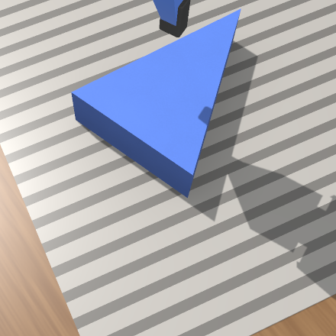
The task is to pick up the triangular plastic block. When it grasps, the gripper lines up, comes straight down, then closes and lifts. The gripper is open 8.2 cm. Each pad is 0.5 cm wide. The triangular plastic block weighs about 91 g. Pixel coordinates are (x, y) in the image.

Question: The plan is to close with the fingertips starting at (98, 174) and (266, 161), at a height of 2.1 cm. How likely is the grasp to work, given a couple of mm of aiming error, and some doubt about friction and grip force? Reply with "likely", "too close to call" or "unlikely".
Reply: too close to call
